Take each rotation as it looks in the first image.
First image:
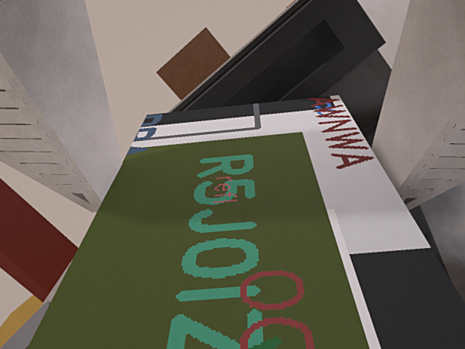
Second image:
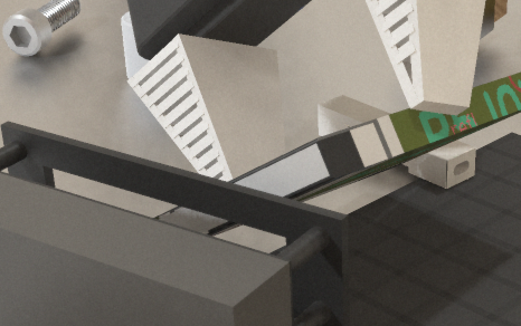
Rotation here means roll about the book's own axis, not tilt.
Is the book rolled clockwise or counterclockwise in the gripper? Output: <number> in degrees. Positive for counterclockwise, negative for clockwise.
7
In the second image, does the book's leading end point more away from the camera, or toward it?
toward
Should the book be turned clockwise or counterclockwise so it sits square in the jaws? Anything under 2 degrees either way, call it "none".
clockwise
